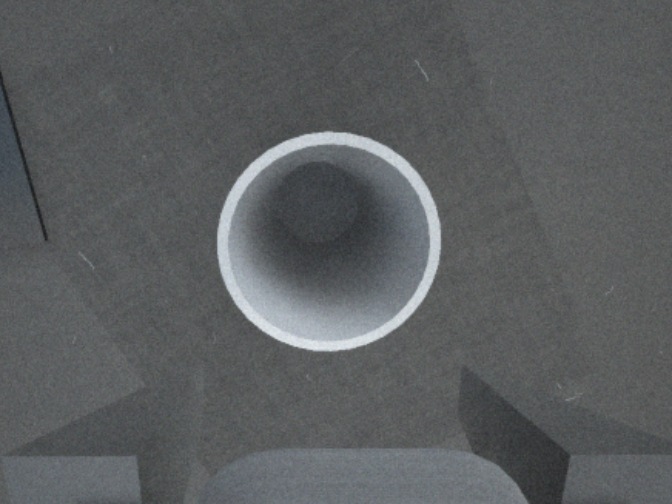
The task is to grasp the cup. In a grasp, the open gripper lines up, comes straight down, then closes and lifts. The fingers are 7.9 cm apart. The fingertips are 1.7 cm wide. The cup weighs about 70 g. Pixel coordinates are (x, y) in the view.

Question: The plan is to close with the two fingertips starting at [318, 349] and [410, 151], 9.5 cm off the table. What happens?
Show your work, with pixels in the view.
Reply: Way in: clear.
The fingers overlap it by 1.7 cm from their tips.
Width at the pads: 7.0 cm
Once gripped, the pads press on it head-on.
Weight: about 70 g
Center of mass: [321, 218], 1.5 cm horizontally from the middle of where it's gripped
The pads can hold that.
Answer: It's held firmly, and lifts cleanly.
